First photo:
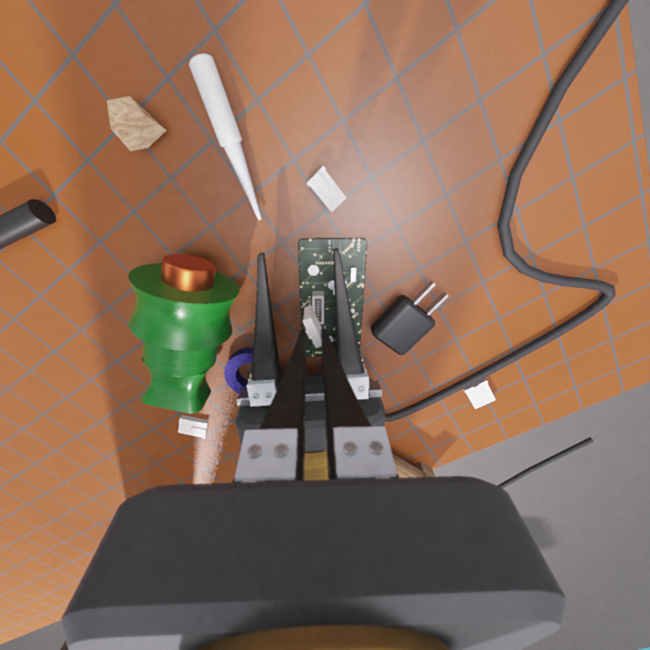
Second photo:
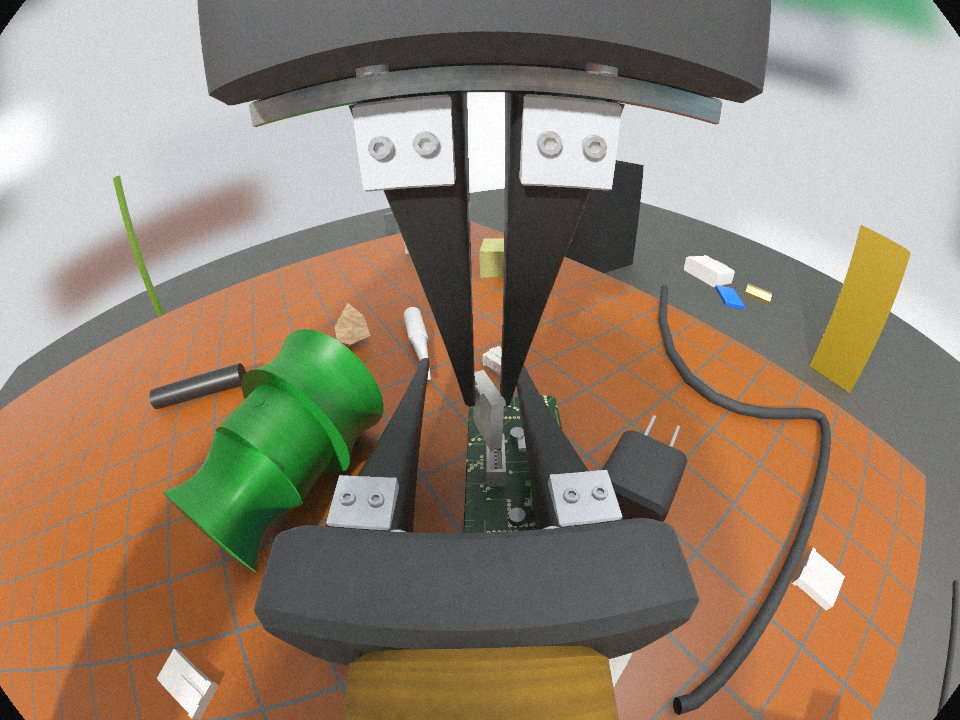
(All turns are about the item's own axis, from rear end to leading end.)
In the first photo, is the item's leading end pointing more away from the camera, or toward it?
away
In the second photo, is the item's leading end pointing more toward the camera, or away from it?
away
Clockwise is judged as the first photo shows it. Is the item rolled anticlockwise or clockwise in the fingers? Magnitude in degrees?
22 deg anticlockwise
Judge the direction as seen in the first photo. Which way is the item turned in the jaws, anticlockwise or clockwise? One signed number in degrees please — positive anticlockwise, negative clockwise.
22
